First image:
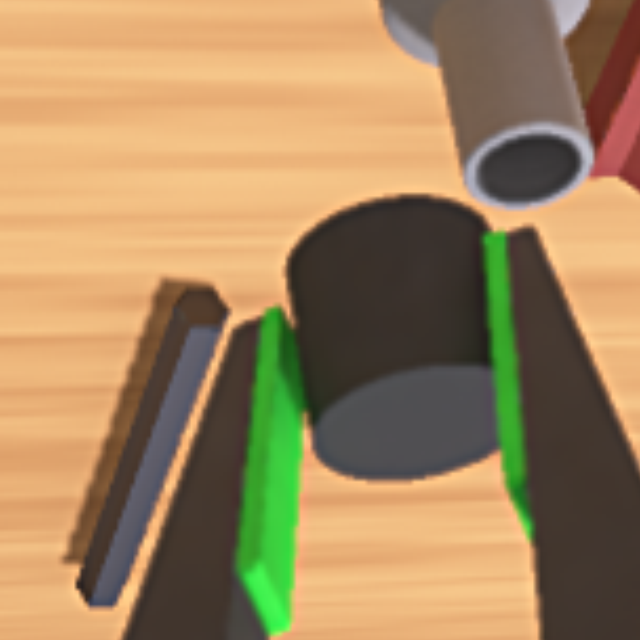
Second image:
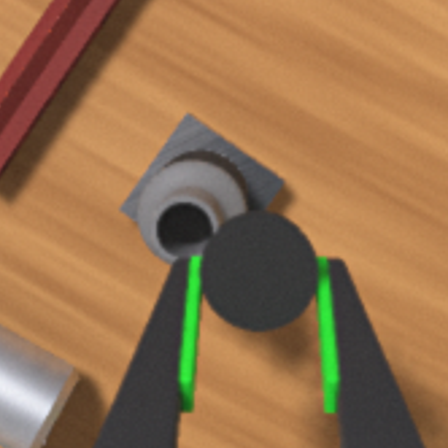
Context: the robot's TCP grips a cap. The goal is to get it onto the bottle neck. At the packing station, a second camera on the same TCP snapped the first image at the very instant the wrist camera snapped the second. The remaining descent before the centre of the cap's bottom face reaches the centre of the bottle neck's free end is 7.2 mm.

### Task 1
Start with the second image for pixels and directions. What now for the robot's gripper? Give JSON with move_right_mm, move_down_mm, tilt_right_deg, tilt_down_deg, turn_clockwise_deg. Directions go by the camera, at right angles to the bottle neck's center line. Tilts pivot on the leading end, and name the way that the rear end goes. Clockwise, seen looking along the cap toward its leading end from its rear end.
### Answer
{"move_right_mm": -12.4, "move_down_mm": -4.6, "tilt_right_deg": 0, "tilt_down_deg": 5, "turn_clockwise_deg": 0}
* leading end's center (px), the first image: (389, 253)
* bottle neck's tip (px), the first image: (528, 169)
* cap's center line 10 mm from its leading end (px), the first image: (410, 361)
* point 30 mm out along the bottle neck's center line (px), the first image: (603, 480)
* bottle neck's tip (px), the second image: (184, 230)
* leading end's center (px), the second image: (259, 264)
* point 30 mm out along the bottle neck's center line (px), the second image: (170, 257)
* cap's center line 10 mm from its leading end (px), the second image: (259, 269)
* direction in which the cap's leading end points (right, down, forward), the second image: [0.00, 0.19, 0.98]
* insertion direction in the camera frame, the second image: [0.00, 0.10, 0.99]
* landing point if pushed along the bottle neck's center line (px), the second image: (259, 258)
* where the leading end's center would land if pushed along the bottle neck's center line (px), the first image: (377, 185)
